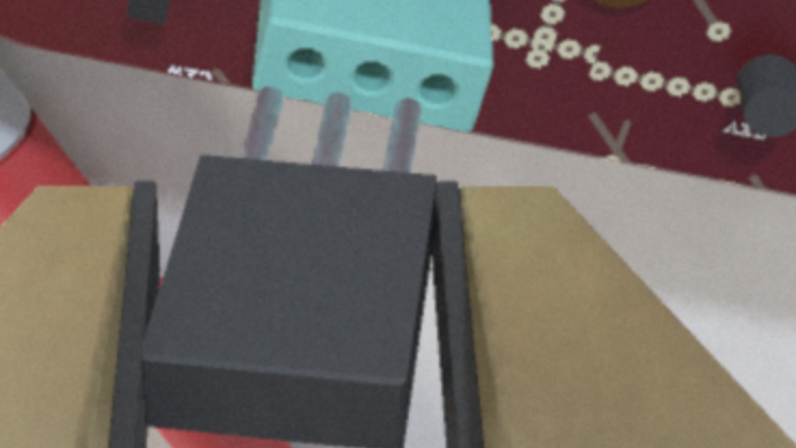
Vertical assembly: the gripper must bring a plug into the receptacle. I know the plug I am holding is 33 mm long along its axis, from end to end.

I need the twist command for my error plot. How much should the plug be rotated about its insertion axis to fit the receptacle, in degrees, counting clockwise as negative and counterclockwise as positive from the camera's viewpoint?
-12°
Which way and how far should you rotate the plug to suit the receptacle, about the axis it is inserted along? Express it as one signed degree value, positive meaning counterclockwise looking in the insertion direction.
-12°
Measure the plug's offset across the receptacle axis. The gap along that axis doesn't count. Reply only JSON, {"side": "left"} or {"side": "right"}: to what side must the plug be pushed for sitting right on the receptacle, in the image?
{"side": "right"}
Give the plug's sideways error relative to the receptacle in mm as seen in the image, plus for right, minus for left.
-2.4 mm
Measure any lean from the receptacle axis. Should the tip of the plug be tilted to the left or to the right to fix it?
The tip should be tilted to the left.
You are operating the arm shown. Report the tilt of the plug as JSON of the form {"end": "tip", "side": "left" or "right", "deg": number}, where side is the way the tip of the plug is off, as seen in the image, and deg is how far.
{"end": "tip", "side": "right", "deg": 6}
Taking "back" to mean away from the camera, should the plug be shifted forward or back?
back
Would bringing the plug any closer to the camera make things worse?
Yes
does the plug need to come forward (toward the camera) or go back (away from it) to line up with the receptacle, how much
back, 0.7 mm
